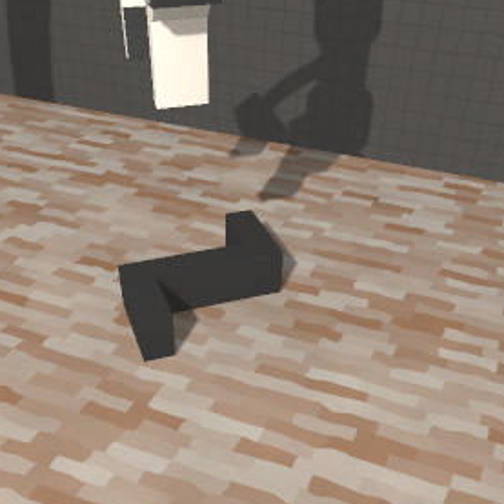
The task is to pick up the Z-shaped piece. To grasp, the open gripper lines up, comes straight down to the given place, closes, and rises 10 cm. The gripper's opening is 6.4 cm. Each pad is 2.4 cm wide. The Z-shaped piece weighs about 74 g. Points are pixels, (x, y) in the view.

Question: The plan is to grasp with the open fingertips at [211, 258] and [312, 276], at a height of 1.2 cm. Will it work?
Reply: Yes.
